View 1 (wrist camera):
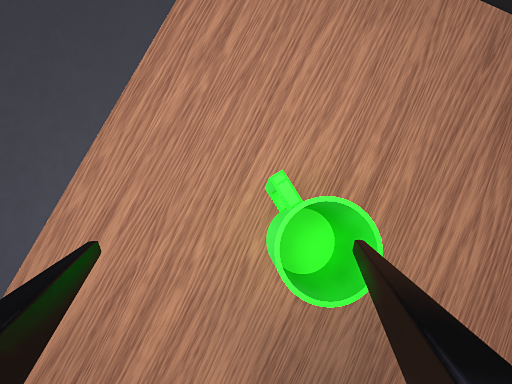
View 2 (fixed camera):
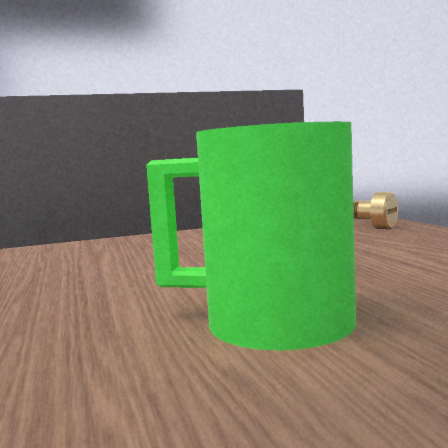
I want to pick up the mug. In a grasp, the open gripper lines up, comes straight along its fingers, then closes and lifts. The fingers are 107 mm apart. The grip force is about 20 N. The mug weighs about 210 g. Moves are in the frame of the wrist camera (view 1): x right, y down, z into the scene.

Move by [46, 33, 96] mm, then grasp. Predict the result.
It's held firmly, and lifts cleanly.

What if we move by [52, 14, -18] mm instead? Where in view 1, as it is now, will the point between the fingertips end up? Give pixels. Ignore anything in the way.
[368, 296]

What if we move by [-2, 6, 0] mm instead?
[224, 259]
